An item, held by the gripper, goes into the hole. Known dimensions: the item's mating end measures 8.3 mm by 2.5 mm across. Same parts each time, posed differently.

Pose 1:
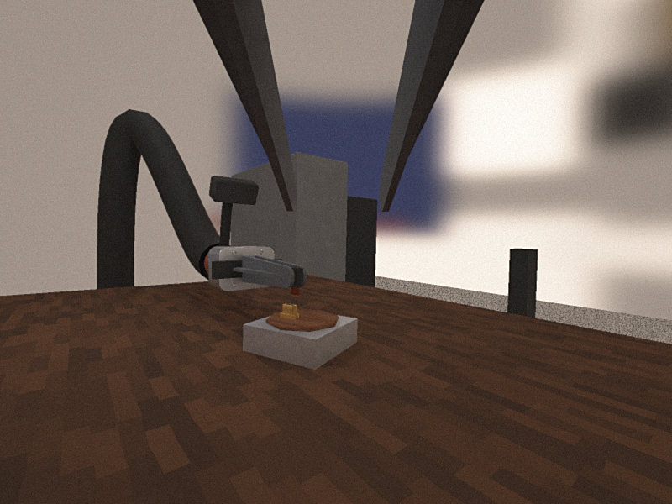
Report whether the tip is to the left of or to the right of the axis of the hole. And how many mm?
Right, 4.5 mm
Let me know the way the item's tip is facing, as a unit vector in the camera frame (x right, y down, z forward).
[-0.08, 0.99, -0.08]

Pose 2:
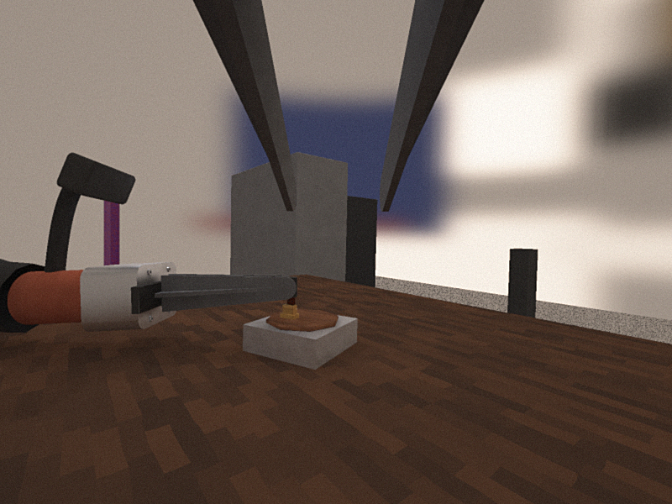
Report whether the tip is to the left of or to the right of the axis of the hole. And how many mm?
Right, 1.4 mm
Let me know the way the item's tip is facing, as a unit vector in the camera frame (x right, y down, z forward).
[-0.01, 1.00, 0.02]

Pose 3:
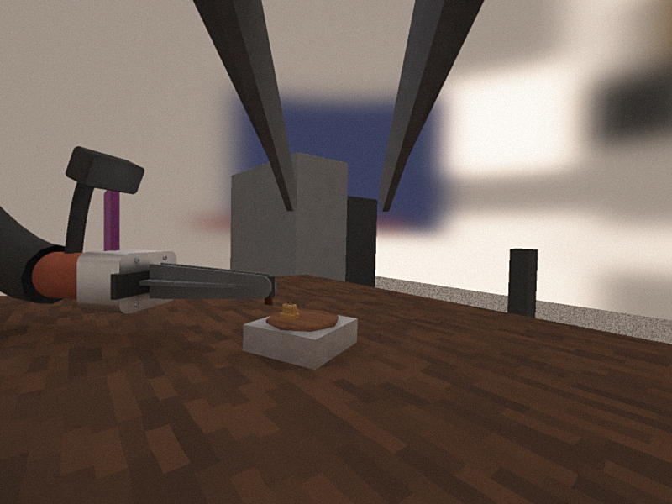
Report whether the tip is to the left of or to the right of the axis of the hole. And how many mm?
Left, 18.4 mm
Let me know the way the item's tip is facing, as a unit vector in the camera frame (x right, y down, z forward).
[-0.02, 1.00, 0.03]

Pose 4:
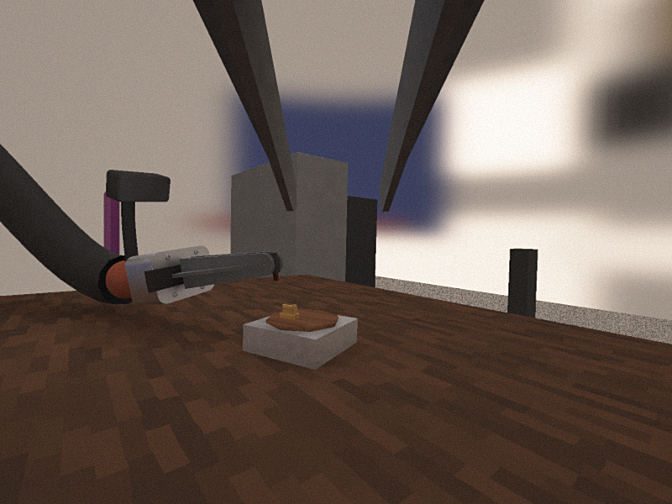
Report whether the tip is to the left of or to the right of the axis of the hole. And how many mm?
Left, 12.0 mm
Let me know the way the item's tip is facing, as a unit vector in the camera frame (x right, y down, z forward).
[0.16, 0.99, 0.06]

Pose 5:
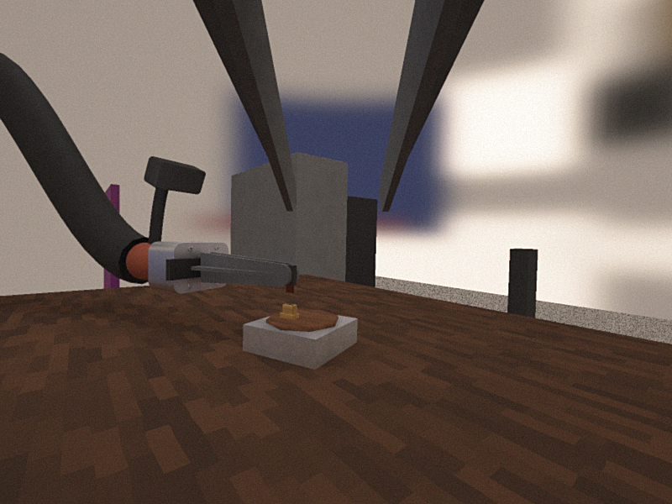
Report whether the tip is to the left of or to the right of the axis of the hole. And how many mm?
0.0 mm
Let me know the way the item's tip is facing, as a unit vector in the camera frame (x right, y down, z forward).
[-0.02, 1.00, 0.03]

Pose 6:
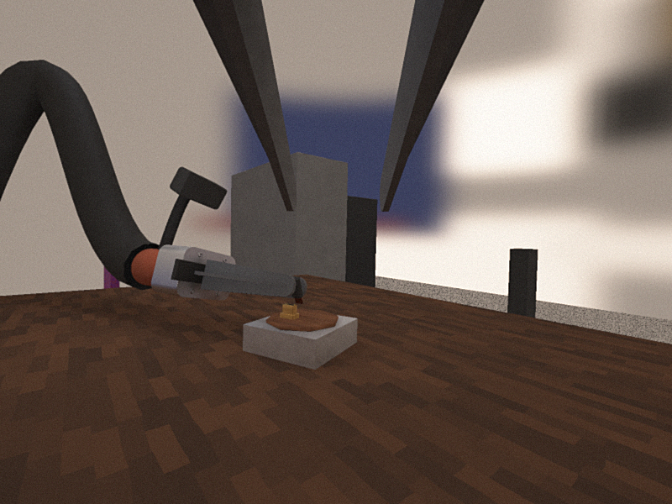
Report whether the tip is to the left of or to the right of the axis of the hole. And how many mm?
Right, 8.7 mm
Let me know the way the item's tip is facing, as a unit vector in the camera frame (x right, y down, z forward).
[0.16, 0.94, 0.30]

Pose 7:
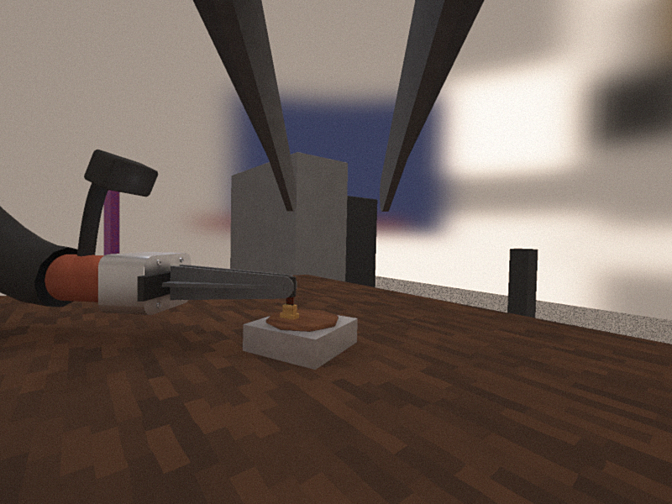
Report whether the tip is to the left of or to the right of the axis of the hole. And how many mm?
0.0 mm
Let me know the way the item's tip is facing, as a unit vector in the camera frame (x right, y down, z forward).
[-0.02, 1.00, 0.03]

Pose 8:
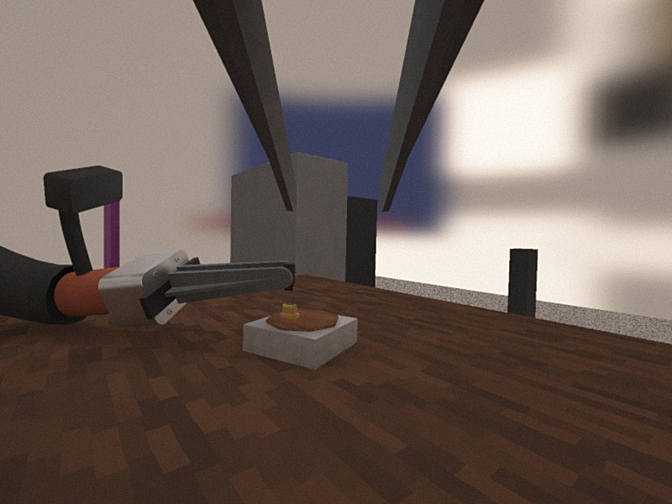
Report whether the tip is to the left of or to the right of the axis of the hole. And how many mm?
Left, 1.1 mm
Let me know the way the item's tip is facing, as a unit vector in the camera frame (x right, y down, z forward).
[-0.03, 0.99, 0.13]
